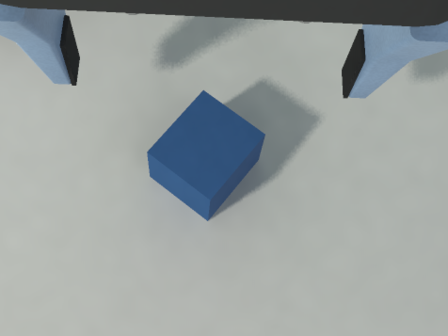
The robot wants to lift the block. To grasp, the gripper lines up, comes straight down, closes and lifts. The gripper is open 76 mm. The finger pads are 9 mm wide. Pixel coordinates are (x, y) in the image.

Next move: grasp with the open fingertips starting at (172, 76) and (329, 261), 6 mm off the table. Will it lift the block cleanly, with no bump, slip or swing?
Yes
